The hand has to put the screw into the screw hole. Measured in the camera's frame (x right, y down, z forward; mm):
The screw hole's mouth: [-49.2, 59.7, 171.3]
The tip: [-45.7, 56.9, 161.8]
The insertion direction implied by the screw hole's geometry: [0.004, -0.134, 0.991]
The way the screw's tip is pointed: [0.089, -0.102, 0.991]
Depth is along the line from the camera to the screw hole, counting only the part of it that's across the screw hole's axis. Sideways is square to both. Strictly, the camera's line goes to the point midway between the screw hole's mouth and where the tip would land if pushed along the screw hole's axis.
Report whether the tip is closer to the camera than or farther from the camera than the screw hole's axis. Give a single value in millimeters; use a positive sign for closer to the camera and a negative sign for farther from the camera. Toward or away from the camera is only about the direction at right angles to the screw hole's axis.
5

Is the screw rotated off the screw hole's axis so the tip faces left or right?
right

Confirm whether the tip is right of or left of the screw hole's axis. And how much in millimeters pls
1 mm right
